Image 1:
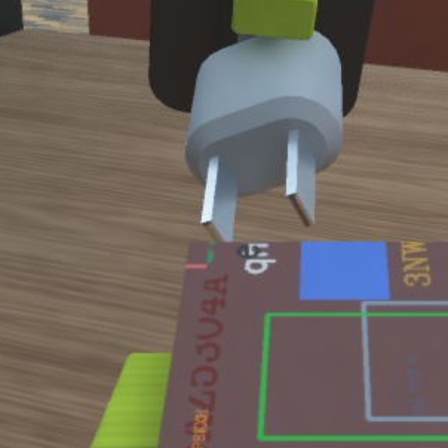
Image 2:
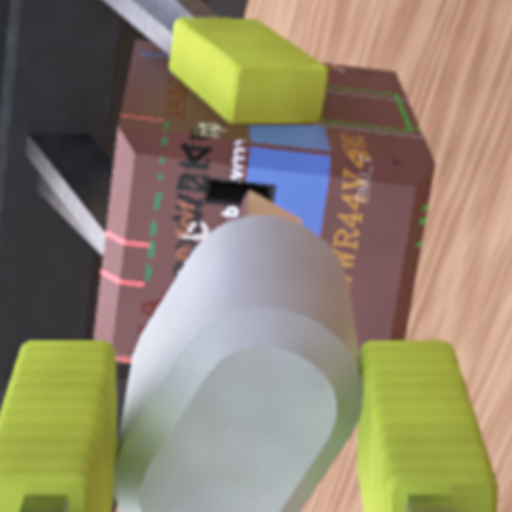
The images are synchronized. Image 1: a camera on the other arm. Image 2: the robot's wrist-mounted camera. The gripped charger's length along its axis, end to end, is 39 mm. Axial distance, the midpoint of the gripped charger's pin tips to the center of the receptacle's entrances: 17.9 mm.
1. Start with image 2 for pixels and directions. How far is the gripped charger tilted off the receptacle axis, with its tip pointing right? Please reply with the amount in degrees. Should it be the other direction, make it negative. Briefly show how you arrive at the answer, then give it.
Tip at (241, 258)
30 mm back along its center line: (238, 398)
If it were straight, that would be at (247, 400)
The difference has a component of 9.4 px left
At about 11.78 px/mm, that's 9.4 / 11.78 = 0.8 mm
Its back end leans asin(0.8 / 30) = 2° that way, so its tip points right
=> 2

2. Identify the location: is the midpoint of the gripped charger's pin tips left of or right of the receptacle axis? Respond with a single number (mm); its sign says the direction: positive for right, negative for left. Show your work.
Tip at (241, 258), receptacle at (233, 244)
Gap along the axis ≈ 17.9 mm
Pushed straight in, it lands at (238, 196)
Its miss has a component of 6.5 px right
Scale that way ≈ 8.54 px/mm
Offset = 6.5 / 8.54 = 0.8 mm
=> 0.8

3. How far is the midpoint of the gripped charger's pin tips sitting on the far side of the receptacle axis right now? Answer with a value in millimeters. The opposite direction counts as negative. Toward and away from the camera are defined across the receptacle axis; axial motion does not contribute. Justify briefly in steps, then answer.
Image 2: tip at (241, 258), receptacle at (233, 244)
Image 1: tip at (257, 225), receptacle at (299, 321)
Let g be the gap along the axis, d the offset away from image 2's camera, and s the offset to the right in image 2
s ≈ 0.8 mm
In image 2 it looks 1.5 mm out along the axis: 0.39 g + 0.92 d - 0.01 s = 1.5
In image 1 it looks 12.8 mm out along the axis: 0.71 g - 0.09 d - 0.69 s = 12.8
Solving: g = 18.0 mm, d = -6.0 mm
=> -6.0

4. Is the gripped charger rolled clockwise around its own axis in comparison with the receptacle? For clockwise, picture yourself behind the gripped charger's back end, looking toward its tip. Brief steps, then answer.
Across its tip, its midline runs from (214, 243) to (266, 272)
Matched to the receptacle, that would run from (211, 254) to (270, 261)
So it's rolled about 23° clockwise
=> Yes

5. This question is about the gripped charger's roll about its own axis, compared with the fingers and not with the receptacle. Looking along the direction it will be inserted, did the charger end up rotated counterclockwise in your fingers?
No

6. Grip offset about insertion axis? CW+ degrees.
+30°

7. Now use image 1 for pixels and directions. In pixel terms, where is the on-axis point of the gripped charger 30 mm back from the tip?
(267, 99)

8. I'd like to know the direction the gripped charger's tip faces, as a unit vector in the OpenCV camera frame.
[0.00, 0.61, -0.79]

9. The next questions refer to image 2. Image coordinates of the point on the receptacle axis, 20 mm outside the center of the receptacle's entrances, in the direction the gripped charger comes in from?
(236, 319)

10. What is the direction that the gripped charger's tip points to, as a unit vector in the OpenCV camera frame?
[0.01, -0.25, 0.97]

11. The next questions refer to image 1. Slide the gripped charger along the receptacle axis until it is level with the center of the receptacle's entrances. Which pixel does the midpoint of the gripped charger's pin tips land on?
(250, 320)

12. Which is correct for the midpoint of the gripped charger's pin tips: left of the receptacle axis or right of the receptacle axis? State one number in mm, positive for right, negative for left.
-6.0

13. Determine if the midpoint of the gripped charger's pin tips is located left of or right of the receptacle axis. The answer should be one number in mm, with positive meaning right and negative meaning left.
-6.0
